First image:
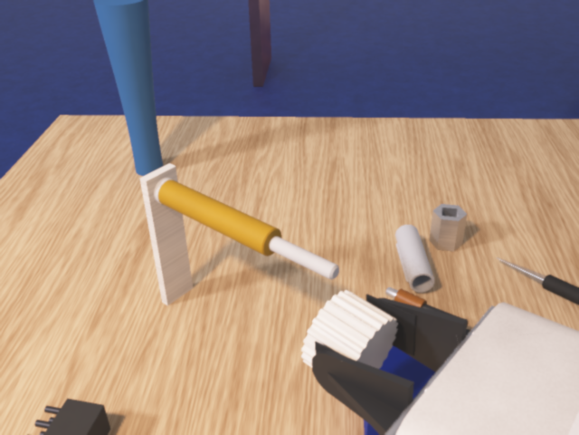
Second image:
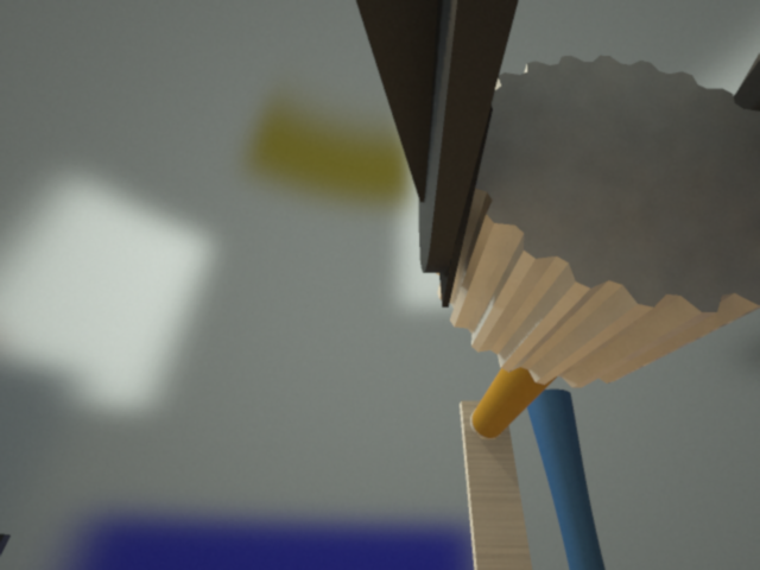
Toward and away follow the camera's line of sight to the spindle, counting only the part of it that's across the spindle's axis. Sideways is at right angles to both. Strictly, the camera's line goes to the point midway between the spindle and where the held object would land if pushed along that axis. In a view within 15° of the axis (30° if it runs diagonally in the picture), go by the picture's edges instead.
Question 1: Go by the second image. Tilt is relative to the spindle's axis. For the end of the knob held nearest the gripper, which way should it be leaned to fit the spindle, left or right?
left
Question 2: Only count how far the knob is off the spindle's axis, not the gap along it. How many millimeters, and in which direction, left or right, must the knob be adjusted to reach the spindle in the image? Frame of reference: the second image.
7.5 mm, right
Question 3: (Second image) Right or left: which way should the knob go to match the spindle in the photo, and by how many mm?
Right, 7.5 mm
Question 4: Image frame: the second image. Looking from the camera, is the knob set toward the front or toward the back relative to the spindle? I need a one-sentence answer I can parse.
It is set toward the front.
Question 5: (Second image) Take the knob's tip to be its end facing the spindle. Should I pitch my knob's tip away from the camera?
No.
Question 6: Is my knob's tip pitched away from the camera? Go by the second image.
Yes.
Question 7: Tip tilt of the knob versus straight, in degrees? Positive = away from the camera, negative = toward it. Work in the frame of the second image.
+5°
